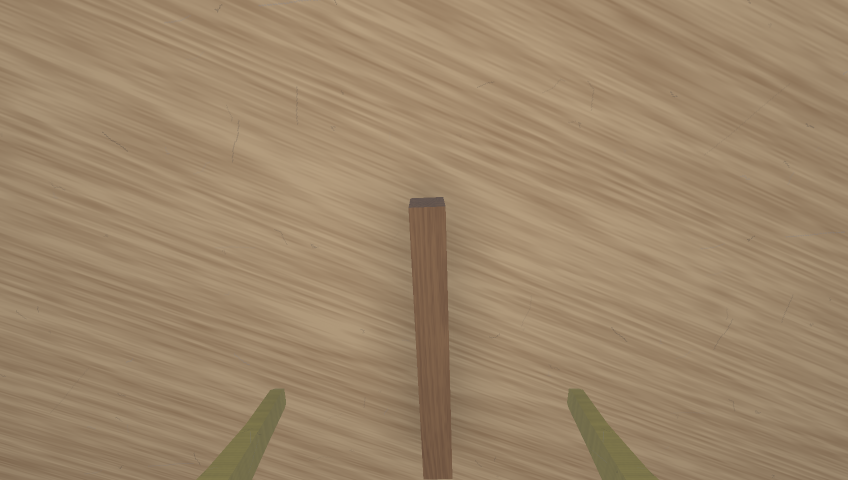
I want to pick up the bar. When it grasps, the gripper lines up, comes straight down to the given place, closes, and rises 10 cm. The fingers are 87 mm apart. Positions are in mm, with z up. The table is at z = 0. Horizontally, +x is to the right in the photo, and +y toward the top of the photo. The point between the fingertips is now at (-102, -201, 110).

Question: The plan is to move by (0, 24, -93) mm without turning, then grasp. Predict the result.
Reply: It's held firmly, and lifts cleanly.

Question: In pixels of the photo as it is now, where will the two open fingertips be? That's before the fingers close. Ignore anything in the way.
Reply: (344, 234) and (509, 234)

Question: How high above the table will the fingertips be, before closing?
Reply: 17 mm

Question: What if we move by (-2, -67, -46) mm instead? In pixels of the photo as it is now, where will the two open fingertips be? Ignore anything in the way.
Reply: (330, 444) and (512, 444)

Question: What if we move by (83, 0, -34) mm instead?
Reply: (525, 336) and (746, 336)
